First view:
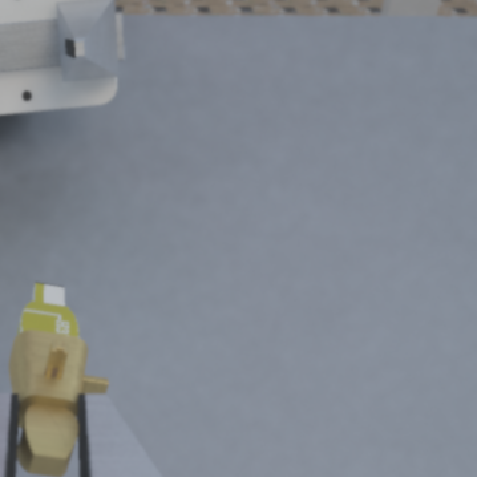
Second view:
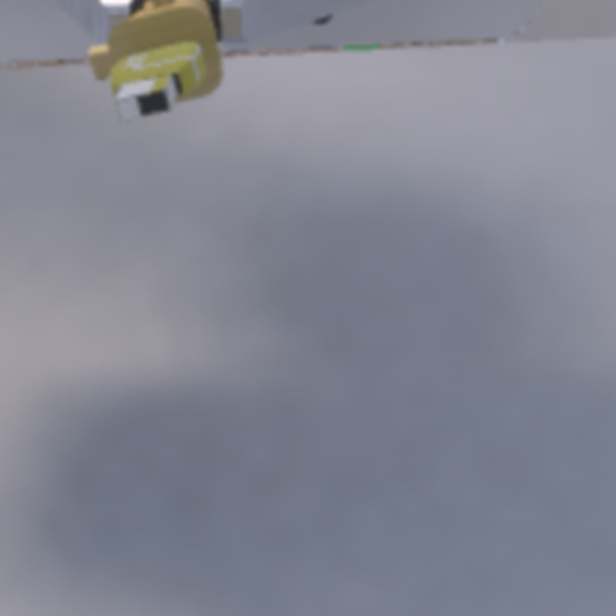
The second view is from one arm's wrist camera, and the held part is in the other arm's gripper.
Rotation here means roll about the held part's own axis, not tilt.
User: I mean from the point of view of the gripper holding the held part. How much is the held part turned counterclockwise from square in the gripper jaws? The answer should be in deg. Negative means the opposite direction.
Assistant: -11

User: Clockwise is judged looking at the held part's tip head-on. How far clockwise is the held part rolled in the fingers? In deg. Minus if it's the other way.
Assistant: -11

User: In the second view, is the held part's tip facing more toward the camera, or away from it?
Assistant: Toward

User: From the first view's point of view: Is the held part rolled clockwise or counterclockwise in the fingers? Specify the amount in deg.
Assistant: 11° clockwise
